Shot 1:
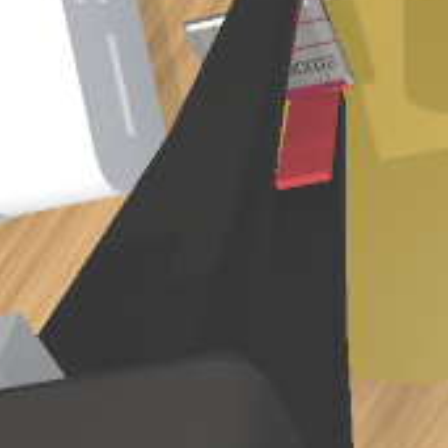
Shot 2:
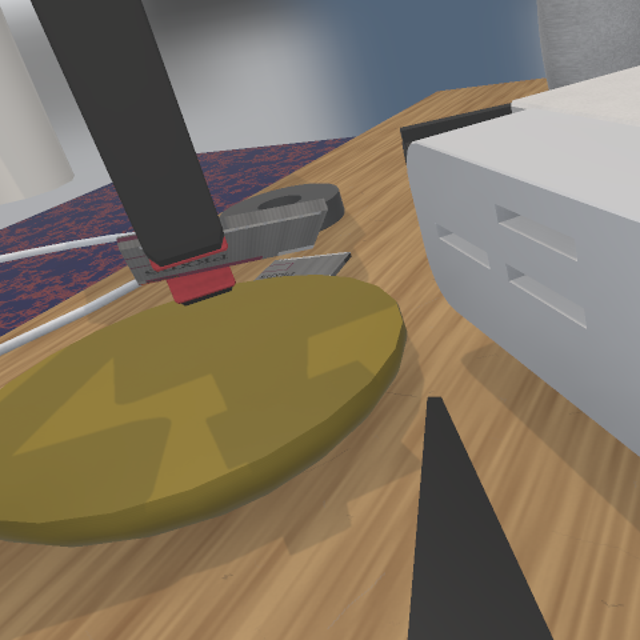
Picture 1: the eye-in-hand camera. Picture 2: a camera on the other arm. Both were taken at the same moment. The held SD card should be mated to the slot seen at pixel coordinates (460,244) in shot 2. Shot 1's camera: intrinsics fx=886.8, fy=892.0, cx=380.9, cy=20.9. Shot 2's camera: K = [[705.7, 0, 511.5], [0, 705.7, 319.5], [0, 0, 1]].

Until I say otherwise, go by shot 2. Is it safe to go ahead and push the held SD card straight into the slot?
Not yet. Tilt the held SD card's tail end 6° down in the image, pivoting on its leading end. Twist it 31° clockwise, as seen from its tail end. Move the held SD card 12 mm down in the image and 4 mm away from the camera. Then guide it straight in.

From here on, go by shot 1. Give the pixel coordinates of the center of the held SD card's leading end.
(204, 68)

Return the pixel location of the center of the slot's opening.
(120, 85)

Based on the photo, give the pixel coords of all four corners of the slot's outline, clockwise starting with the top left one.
(105, 34), (112, 33), (134, 135), (128, 138)

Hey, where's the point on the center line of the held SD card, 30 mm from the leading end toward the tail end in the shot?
(328, 41)

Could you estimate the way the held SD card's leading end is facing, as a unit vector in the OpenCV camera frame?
[-0.95, 0.20, 0.25]

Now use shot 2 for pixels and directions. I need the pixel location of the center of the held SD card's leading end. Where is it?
(318, 225)

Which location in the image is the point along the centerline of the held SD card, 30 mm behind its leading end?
(141, 261)

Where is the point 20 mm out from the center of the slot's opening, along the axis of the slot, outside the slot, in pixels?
(369, 276)

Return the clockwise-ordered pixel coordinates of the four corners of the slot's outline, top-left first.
(435, 222), (486, 252), (490, 269), (438, 238)

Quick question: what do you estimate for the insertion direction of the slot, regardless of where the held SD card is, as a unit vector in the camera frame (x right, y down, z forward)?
[0.87, -0.35, 0.36]

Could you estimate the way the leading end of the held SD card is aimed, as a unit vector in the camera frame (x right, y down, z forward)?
[0.88, -0.25, 0.40]

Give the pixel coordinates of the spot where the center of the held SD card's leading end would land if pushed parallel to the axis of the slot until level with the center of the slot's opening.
(447, 184)

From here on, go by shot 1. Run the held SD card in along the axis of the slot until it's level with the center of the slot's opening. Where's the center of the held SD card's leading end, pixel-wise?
(96, 91)
